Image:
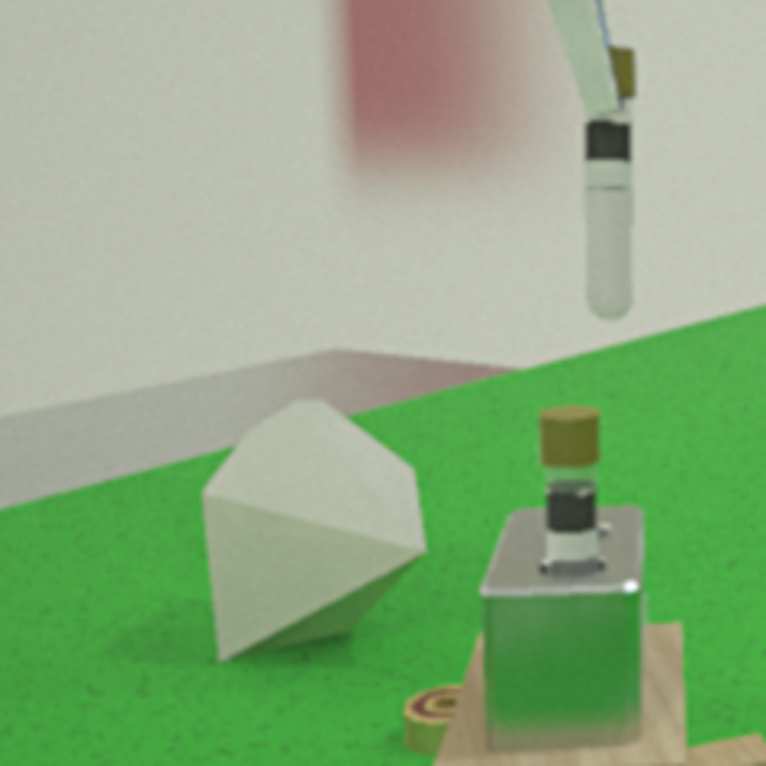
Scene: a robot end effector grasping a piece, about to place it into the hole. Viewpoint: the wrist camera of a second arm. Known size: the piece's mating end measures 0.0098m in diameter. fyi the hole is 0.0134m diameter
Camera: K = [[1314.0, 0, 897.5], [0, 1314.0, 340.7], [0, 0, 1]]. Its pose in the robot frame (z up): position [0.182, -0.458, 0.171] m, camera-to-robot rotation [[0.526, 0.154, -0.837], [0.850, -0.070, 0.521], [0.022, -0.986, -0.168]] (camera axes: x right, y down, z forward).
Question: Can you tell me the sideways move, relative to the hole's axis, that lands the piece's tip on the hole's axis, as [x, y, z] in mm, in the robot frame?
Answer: [-3.3, -6.3, 0.0]

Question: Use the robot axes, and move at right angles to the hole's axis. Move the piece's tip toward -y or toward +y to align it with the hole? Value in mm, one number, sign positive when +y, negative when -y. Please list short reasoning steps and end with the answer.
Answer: Move to the right ≈ -7.1 mm, along [0.32, 0.95, 0.00]
Move further from the camera ≈ 1.1 mm, along [-0.95, 0.32, 0.00]
y: -7.1 × 0.95 + 1.1 × 0.32 = -6.4 mm
Answer: -6.4

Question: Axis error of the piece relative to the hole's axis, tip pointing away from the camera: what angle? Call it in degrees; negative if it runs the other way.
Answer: -6

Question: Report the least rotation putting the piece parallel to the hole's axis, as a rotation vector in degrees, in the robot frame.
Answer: [2, 5, 0]

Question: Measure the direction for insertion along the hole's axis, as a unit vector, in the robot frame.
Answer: [0.00, 0.00, -1.00]

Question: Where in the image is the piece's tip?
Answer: (609, 319)

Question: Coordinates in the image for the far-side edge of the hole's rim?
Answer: (579, 523)

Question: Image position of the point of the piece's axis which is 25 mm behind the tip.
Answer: (608, 200)

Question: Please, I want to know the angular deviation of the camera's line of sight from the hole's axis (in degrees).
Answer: 72

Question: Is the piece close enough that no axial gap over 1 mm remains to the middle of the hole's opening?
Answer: No

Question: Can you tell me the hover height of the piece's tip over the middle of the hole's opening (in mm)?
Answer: 46.5

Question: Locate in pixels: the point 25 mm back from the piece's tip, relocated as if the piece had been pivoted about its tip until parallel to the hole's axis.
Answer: (607, 200)

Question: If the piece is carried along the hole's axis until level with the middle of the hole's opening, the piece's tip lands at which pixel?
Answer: (613, 532)

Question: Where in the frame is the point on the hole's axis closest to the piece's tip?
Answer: (575, 319)
